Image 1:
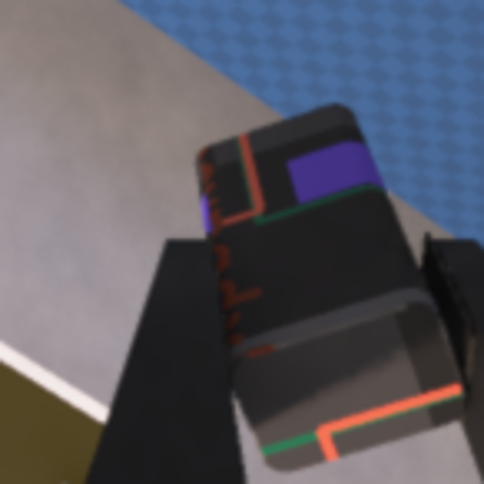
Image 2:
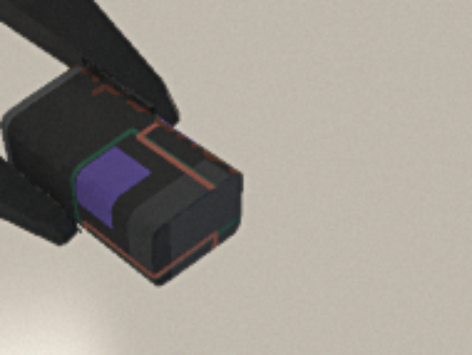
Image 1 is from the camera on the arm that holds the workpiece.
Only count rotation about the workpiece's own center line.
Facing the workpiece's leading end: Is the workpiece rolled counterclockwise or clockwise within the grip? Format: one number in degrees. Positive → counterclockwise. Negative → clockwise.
-21
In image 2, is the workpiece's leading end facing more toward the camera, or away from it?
toward
